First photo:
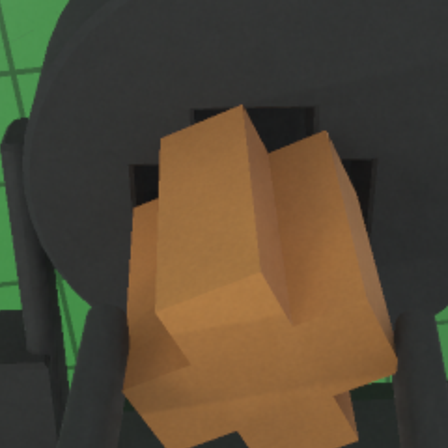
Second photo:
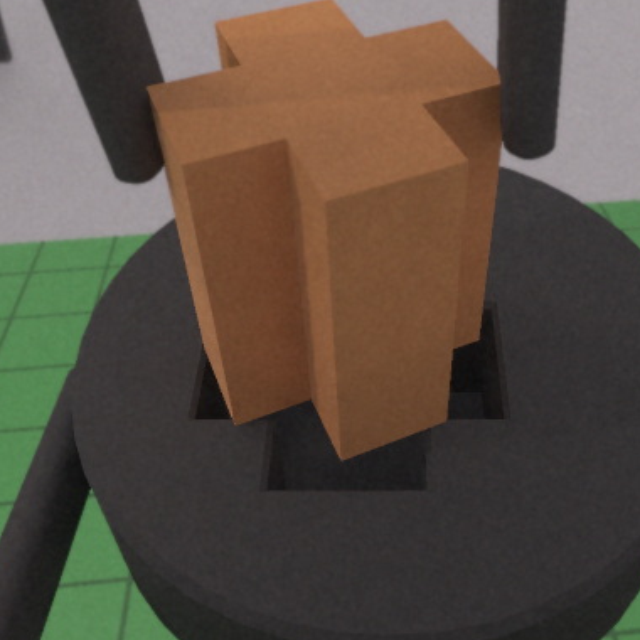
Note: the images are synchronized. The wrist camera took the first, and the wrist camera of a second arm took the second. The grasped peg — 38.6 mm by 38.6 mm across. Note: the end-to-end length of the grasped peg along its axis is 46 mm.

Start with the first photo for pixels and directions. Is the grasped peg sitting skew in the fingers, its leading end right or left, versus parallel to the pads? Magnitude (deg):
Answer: Left, 5 deg

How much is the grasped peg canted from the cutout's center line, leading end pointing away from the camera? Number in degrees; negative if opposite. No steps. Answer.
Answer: 0

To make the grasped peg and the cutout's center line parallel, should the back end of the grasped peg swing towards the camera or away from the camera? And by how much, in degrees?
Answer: 0 deg

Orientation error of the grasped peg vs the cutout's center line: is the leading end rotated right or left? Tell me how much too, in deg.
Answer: 0 deg

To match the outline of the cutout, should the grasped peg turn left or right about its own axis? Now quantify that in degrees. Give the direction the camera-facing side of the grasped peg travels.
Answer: Right, 24 deg

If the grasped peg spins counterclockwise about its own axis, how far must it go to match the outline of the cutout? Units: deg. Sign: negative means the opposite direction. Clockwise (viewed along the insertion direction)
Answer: -24

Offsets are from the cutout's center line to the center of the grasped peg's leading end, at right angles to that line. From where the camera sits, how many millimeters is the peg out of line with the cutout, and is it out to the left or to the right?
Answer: 1.3 mm, to the left

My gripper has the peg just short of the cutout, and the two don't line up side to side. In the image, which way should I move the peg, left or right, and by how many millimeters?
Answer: Right, 1.3 mm

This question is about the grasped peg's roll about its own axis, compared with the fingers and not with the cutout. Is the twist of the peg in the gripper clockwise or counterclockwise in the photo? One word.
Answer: counterclockwise

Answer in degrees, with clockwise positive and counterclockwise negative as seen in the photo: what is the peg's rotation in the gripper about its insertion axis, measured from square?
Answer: -24°

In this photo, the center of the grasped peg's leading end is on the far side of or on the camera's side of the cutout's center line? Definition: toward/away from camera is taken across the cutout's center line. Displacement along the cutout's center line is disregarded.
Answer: Camera's side

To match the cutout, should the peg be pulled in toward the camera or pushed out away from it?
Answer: Pushed out
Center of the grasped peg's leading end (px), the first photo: (246, 201)
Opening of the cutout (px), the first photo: (254, 211)
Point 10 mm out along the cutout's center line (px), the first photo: (257, 244)
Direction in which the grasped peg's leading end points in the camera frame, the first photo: [-0.09, -0.56, 0.82]
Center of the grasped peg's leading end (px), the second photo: (342, 343)
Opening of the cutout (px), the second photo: (351, 357)
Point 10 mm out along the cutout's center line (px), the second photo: (349, 312)
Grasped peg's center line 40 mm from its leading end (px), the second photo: (330, 124)
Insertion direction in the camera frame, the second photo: [0.00, 0.71, 0.70]
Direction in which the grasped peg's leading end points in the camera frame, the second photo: [0.00, 0.71, 0.70]
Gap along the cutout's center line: 0.03 cm
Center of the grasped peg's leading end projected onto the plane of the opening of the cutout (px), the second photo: (342, 344)
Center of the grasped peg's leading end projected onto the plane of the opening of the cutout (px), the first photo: (245, 200)

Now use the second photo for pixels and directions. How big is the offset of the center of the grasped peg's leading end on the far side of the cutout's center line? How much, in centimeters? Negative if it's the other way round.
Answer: 0.27

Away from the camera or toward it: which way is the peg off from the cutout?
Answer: away

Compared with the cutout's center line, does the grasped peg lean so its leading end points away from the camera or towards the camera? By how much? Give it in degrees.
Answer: 0 deg
